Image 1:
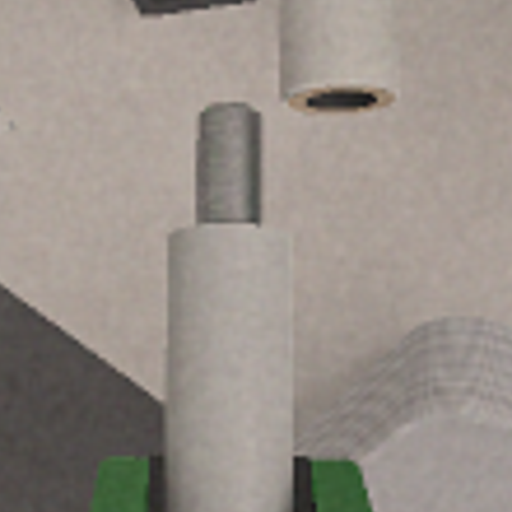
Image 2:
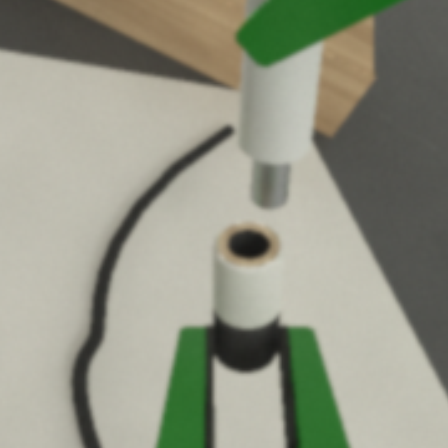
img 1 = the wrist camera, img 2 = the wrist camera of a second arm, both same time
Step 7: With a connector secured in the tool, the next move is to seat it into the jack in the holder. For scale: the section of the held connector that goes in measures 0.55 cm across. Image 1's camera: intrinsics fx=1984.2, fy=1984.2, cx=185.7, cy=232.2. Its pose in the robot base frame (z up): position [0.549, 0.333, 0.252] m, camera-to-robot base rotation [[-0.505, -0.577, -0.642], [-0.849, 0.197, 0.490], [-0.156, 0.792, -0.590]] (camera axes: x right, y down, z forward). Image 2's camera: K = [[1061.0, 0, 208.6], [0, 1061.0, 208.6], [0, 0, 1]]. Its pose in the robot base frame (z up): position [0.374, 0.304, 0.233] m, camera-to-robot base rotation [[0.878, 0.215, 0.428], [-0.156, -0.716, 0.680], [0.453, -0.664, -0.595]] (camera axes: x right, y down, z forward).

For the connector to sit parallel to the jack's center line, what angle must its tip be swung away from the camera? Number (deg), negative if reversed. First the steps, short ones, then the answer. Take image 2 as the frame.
If it were straight, the connector would be seen about 48° from end-on
It's seen about 50° from end-on
Its back end leans 50 - 48 = 2° further from the camera, so its tip points nearer to the camera
=> 2
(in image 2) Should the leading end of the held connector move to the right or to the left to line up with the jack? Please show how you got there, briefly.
Tip at (268, 201), jack at (248, 244)
Gap along the axis ≈ 0.2 mm
Pushed straight in, it lands at (268, 202)
Its miss has a component of 17.6 px to the right
Scale that way ≈ 7.03 px/mm
Offset = 17.6 / 7.03 = 2.5 mm
=> left
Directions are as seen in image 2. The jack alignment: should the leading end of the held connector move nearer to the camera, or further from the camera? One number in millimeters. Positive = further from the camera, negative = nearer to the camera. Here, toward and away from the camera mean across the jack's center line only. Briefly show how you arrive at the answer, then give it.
Image 2: tip at (268, 201), jack at (248, 244)
Image 1: tip at (230, 108), jack at (341, 100)
Let g be the gap along the axis, d the offset away from image 2's camera, and s the offset to the right in image 2
s ≈ 2.5 mm
In image 2 it looks 6.3 mm out along the axis: 0.71 g + 0.7 d - 0.01 s = 6.3
In image 1 it looks -9.2 mm across the axis (right is positive): -0.97 d - 0.24 s = -9.2
Solving: g = 0.2 mm, d = 8.9 mm
=> -8.9
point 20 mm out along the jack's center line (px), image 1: (352, 339)
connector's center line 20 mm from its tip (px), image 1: (229, 346)
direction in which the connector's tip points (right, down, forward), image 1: [0.01, -0.97, 0.22]
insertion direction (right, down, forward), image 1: [-0.03, -0.98, 0.21]
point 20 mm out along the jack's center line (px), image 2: (252, 131)
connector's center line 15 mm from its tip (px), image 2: (276, 117)
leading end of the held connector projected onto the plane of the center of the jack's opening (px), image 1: (229, 105)
